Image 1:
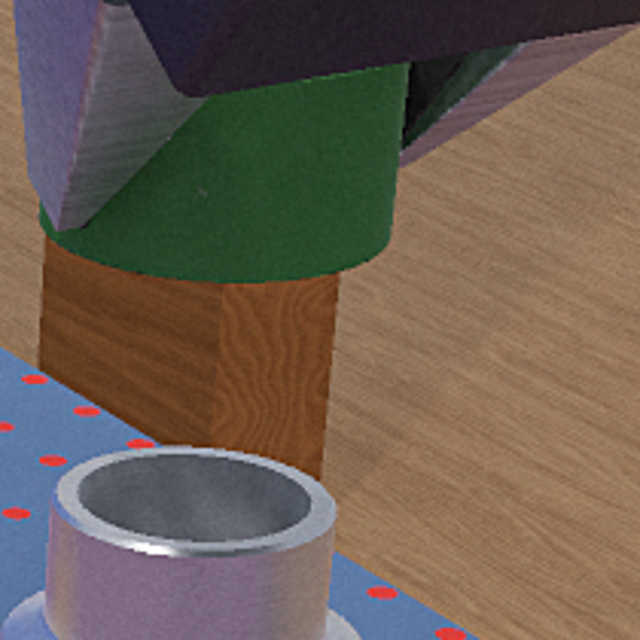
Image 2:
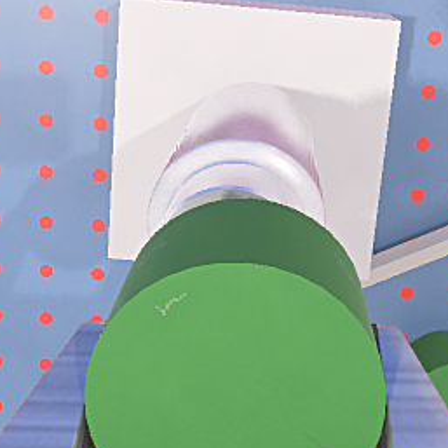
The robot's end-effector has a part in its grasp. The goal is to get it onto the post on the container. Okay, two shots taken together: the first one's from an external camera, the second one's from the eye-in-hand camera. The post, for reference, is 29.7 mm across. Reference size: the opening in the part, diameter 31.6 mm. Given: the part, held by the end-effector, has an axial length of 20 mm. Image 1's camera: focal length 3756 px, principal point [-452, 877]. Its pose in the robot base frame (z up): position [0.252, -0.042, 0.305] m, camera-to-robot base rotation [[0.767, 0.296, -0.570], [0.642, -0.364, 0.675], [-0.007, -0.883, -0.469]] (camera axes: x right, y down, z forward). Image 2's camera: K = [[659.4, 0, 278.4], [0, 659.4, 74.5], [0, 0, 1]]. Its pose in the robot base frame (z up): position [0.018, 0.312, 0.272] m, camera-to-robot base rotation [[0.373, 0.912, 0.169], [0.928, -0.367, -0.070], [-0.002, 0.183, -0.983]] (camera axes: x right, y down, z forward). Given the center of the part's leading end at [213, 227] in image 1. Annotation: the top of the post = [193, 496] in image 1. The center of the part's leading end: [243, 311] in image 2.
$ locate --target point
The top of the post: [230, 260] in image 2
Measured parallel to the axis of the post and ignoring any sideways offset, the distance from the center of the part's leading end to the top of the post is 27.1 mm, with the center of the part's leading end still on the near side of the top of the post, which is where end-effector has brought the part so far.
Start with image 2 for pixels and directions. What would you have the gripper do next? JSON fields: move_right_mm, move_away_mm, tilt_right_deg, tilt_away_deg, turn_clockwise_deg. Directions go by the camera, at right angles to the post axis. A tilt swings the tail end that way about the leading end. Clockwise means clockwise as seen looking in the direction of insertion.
{"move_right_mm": -3.3, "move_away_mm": 5.8, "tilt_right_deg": 0, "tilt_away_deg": 0, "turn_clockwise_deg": 0}
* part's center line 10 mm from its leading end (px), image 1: [221, 132]
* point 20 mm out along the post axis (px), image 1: [208, 314]
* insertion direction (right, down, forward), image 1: [0.01, 0.88, 0.47]
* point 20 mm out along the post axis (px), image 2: [221, 317]
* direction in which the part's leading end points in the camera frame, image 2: [0.00, -0.18, 0.98]
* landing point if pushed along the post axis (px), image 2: [251, 234]
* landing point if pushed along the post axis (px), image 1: [194, 473]
